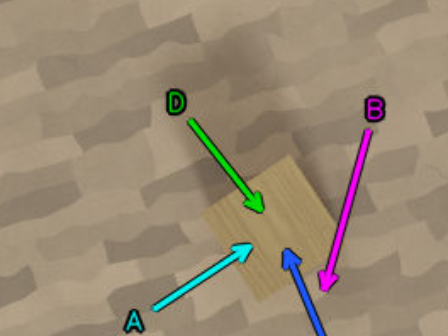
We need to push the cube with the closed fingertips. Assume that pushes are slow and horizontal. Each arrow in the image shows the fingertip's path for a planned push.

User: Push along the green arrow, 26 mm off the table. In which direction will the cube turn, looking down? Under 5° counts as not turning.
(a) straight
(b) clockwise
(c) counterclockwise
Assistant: a

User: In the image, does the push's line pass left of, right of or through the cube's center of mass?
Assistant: Through it

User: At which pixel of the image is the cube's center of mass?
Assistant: [276, 227]

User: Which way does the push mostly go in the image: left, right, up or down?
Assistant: down
